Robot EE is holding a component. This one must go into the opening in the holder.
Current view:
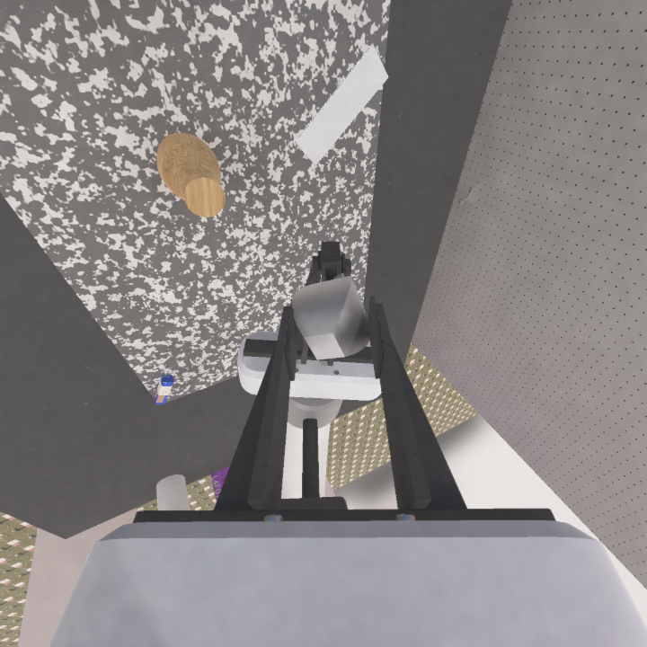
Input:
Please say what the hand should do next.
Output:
Tilt the component's tail end 12 degrees right, pivoting on its tip. Twist it 20 degrees clockwise, as seen from its tail end. Move the component 5.9 mm left and 2.5 mm closer to the camera. Then push it straight in.

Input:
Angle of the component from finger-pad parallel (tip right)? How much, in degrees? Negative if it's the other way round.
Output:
12

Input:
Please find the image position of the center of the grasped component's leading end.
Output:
(342,283)

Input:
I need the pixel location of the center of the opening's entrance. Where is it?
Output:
(331,276)

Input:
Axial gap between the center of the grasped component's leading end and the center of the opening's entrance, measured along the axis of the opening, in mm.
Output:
4.2 mm

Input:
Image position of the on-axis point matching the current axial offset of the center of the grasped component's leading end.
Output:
(331,281)

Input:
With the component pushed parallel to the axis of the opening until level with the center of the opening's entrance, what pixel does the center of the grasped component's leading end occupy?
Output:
(341,279)

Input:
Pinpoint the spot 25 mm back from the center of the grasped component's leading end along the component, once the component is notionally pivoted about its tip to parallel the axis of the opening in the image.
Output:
(344,312)

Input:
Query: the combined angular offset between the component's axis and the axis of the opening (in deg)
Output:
12
